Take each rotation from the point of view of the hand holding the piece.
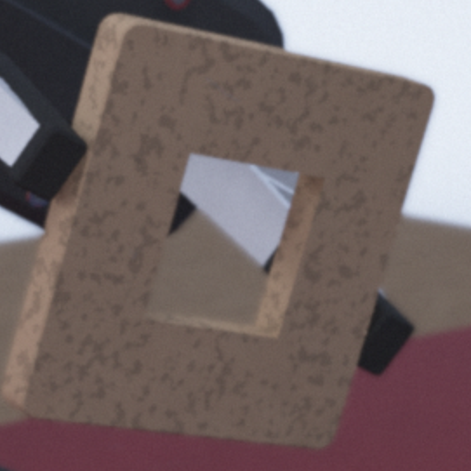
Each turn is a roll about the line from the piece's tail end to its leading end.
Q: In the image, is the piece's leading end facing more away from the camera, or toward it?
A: Toward
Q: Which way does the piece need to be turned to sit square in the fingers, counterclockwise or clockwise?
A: Counterclockwise
